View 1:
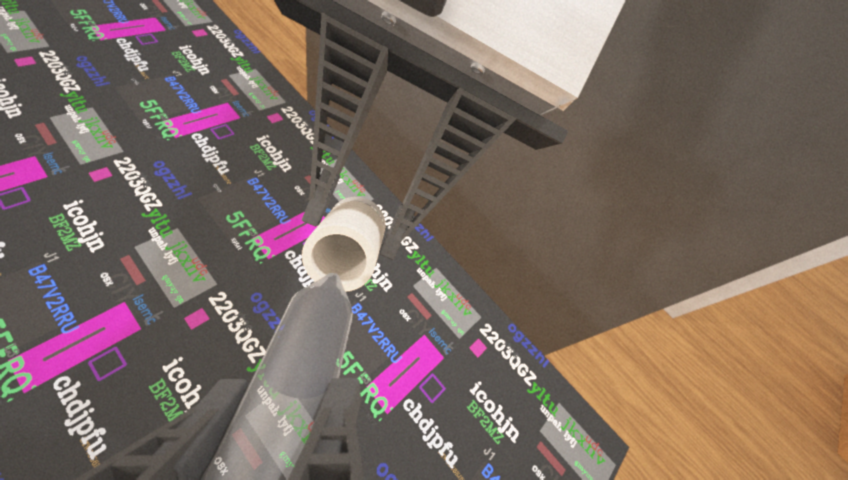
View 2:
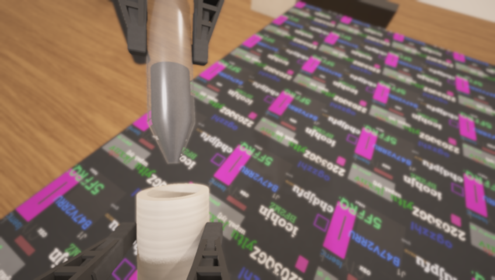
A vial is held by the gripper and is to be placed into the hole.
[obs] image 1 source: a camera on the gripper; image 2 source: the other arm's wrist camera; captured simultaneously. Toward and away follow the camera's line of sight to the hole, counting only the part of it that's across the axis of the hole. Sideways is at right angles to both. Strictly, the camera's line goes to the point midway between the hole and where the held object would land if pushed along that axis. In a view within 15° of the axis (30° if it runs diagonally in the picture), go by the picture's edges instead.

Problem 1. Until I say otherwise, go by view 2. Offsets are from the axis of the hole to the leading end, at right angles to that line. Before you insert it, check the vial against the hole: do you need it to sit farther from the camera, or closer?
Closer
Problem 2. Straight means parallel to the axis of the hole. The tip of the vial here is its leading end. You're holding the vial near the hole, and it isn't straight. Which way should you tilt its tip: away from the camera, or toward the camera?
away
